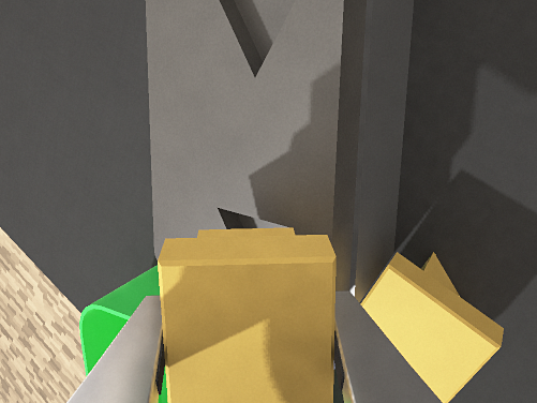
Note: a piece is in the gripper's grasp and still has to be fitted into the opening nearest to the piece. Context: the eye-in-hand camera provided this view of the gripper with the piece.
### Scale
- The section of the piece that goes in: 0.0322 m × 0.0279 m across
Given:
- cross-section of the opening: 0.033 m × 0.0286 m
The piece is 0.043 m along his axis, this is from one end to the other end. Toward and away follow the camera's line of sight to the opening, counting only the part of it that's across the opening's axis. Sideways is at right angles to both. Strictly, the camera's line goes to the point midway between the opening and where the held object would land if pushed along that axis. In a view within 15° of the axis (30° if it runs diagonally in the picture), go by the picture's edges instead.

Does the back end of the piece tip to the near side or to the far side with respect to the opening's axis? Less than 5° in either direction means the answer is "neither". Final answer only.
near side
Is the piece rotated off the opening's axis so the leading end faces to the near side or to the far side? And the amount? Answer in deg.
25.5° to the far side
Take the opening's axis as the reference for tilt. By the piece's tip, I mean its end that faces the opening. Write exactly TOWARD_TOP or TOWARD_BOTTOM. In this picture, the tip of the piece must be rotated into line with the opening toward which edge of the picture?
TOWARD_BOTTOM
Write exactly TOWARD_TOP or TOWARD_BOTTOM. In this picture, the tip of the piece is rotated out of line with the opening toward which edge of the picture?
TOWARD_TOP
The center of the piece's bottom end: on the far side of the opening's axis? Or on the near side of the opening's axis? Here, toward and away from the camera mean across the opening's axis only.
near side
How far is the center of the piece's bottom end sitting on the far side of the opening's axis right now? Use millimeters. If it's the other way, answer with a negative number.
-3.6
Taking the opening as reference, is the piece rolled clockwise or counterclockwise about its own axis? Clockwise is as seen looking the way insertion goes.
counterclockwise
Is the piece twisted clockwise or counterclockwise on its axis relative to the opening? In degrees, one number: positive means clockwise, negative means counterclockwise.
-1.6
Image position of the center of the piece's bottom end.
(246, 253)
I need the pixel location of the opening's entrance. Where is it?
(253, 241)
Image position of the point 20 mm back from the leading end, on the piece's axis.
(247, 287)
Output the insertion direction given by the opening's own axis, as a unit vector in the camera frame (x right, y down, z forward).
[0.56, -0.16, 0.81]
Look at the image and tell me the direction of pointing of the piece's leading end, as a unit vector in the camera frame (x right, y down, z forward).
[0.00, -0.21, 0.98]
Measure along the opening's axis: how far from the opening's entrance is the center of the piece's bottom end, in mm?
10.5 mm
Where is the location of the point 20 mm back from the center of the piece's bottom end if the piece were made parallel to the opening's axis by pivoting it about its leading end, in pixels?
(210, 279)
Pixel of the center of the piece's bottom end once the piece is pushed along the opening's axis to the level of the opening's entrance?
(262, 242)
